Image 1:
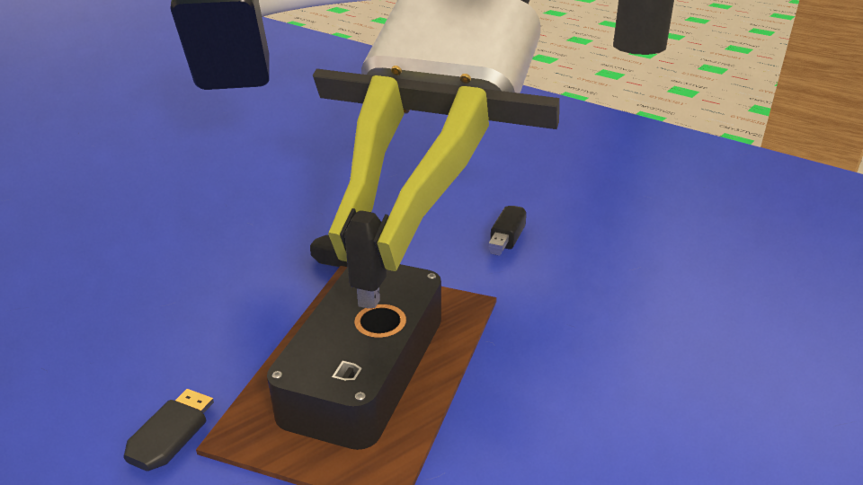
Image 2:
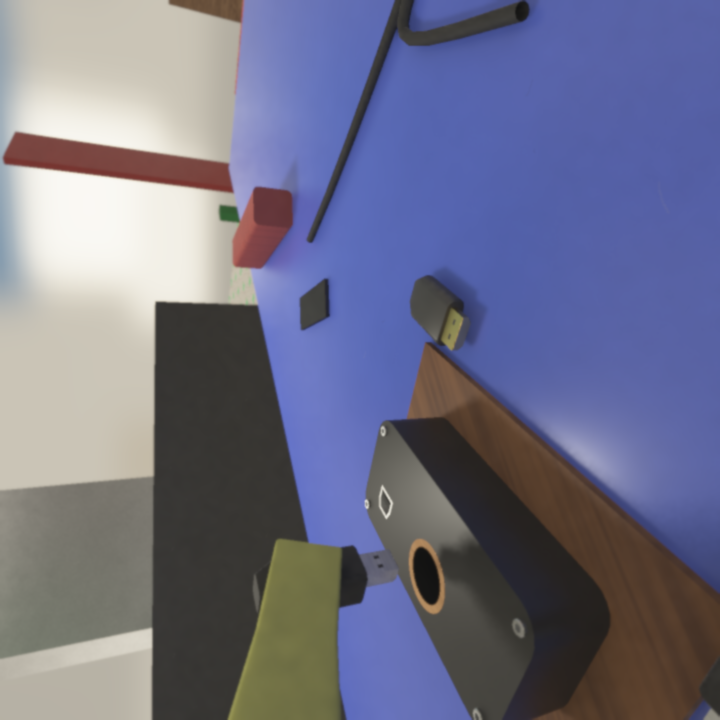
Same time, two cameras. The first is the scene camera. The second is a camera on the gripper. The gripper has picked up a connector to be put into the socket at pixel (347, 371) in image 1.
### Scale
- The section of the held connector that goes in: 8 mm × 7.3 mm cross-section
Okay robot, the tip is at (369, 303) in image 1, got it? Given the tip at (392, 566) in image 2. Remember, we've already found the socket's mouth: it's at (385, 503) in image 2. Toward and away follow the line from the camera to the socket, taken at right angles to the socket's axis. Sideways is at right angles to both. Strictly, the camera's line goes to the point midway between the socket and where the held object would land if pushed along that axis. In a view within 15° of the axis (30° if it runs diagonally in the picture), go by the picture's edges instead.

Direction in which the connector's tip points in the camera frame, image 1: [0.01, 0.83, 0.55]
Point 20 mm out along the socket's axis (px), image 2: (336, 509)
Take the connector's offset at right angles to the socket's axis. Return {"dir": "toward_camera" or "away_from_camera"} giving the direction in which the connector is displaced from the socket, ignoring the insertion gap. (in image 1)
{"dir": "away_from_camera"}
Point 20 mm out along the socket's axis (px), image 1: (344, 333)
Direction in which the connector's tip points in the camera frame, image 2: [0.92, -0.01, 0.39]
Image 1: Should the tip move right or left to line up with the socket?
Left
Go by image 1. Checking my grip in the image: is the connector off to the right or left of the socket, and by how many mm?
Right, 12 mm
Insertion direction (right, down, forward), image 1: [0.01, 0.83, 0.55]
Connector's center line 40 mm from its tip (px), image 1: (364, 224)
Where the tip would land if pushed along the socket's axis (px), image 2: (423, 560)
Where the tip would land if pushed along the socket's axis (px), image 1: (371, 323)
